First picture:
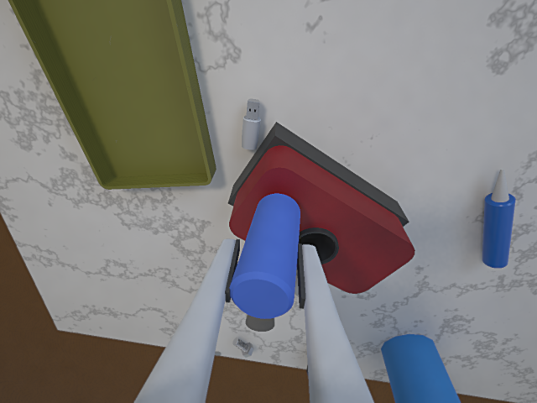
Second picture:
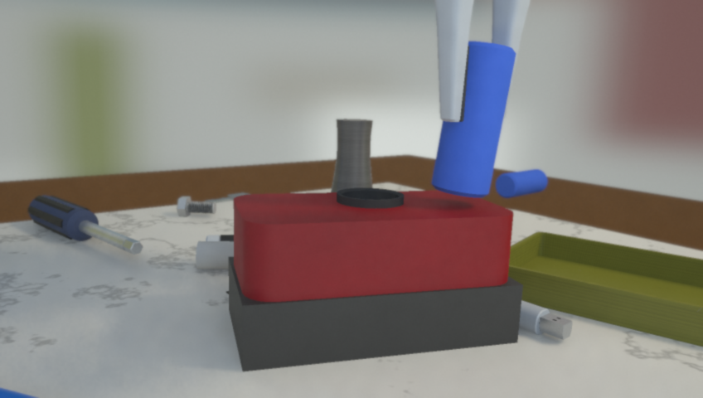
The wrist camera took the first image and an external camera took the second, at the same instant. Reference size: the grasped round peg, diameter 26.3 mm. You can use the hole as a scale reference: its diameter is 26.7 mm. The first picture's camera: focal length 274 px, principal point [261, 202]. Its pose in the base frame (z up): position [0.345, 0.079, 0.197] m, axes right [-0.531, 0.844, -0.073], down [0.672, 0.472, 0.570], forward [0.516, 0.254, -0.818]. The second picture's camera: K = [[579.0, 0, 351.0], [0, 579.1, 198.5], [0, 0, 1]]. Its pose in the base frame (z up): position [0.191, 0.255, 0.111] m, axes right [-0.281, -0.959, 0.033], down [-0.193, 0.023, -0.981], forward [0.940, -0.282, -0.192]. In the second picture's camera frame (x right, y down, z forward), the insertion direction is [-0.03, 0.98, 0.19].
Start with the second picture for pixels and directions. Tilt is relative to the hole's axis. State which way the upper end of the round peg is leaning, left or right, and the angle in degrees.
Right, 6.6 degrees
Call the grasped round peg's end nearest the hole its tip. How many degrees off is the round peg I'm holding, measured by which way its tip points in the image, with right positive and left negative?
-6.6°
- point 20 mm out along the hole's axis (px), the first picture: [317, 272]
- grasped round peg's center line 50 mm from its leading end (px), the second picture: [479, 82]
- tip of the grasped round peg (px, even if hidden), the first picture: [278, 211]
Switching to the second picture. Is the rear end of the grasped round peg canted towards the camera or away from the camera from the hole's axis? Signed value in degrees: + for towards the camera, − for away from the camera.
-1.6
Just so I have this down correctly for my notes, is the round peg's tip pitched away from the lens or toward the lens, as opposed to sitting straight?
Toward
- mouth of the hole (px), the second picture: [370, 193]
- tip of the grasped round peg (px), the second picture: [459, 192]
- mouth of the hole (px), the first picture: [314, 249]
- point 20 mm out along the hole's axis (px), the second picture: [372, 150]
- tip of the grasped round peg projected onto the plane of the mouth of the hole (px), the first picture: [278, 209]
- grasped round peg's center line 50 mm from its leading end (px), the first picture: [266, 270]
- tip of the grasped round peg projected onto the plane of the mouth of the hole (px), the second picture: [458, 197]
